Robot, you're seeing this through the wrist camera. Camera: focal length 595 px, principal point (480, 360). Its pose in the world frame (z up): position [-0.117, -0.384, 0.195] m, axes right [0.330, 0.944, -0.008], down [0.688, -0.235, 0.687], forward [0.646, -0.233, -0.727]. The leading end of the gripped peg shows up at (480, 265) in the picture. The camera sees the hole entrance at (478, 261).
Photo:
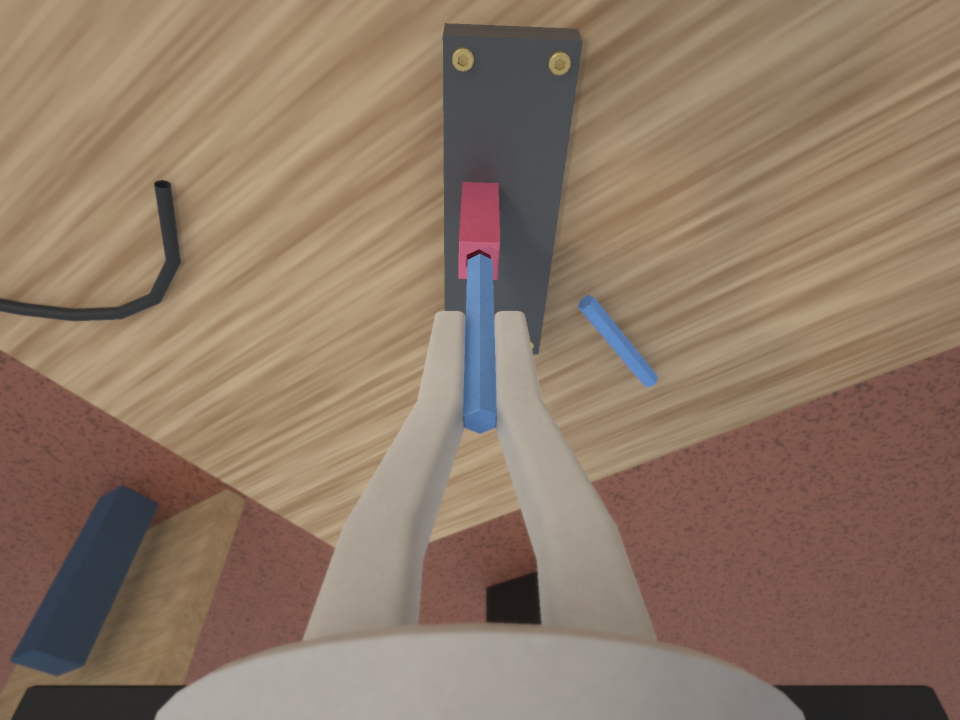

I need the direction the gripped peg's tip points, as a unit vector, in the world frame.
[0.01, -0.01, -1.00]
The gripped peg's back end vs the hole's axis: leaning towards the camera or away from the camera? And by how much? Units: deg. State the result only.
towards, 1 deg
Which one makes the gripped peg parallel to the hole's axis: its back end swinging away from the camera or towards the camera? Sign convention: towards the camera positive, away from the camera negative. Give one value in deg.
-1
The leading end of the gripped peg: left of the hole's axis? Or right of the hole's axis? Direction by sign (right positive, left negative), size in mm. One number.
0
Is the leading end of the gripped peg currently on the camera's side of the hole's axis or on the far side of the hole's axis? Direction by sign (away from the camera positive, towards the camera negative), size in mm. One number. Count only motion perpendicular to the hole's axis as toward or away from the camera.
-5
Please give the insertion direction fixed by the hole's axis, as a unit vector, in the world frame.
[0.00, 0.00, -1.00]
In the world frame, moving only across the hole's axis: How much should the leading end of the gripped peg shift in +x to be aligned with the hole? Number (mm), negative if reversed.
5
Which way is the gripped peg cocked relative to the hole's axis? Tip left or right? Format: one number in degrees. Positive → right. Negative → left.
0
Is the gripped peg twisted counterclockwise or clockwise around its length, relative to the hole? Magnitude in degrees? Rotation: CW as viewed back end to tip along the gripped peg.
counterclockwise, 2 deg
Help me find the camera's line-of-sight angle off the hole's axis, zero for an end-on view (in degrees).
34 deg
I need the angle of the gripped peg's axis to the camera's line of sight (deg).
33 deg
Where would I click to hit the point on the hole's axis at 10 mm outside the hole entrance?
(478, 283)
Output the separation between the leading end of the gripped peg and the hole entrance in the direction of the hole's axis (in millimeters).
9 mm
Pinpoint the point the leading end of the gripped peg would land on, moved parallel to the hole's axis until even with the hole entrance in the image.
(480, 246)
